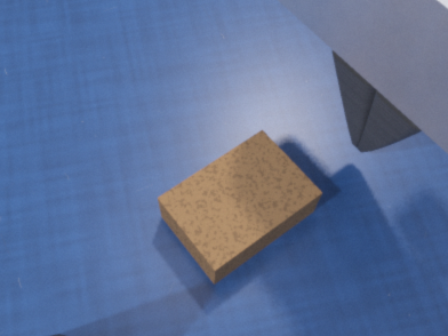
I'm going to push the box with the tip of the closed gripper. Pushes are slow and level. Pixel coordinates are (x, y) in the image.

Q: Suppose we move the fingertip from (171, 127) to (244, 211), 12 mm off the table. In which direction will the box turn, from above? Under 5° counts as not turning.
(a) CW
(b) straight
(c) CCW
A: b
